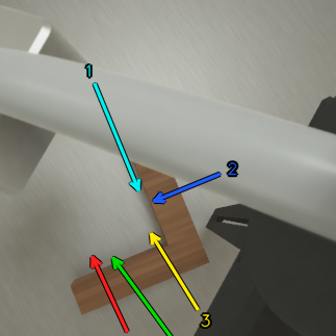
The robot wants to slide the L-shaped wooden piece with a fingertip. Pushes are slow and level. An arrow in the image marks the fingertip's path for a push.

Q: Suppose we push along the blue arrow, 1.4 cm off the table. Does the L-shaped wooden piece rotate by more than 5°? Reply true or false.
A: true
